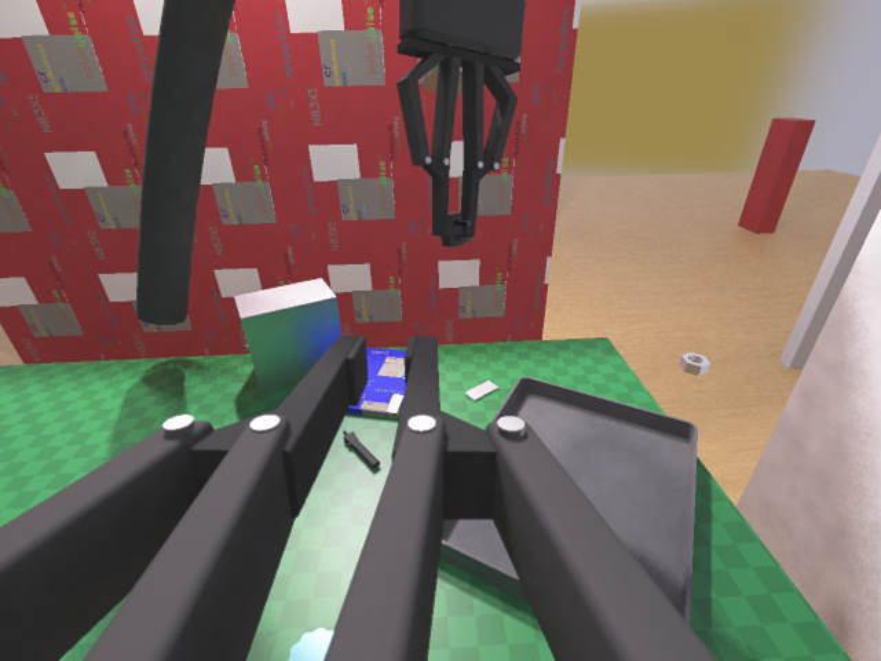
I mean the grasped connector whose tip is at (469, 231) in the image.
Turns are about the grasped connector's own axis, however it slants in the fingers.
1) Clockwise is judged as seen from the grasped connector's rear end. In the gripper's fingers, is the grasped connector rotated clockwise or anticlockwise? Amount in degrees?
clockwise, 9 deg
